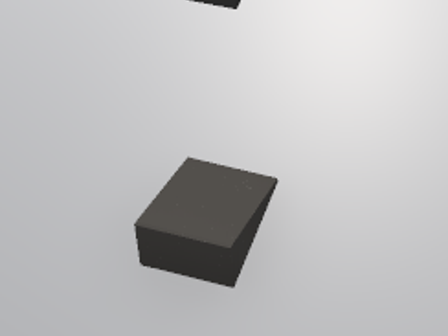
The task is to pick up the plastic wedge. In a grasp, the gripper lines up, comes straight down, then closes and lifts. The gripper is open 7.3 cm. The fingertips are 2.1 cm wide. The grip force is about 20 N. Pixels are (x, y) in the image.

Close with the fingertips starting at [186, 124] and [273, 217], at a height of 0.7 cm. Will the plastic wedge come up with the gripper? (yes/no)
no
